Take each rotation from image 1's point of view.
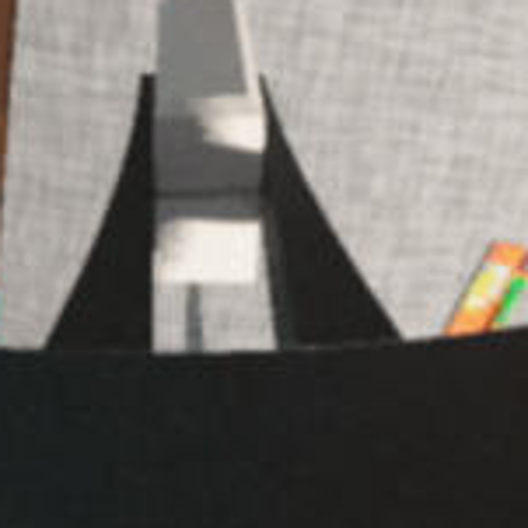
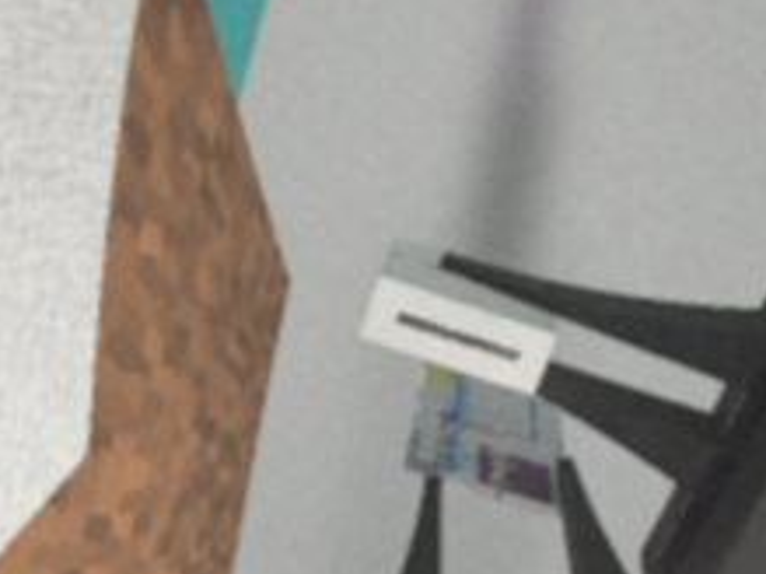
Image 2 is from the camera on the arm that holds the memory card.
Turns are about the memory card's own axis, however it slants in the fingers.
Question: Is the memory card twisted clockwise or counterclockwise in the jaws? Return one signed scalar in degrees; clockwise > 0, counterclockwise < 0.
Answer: -22
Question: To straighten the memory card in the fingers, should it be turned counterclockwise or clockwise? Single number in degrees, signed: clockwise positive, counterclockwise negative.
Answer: +22
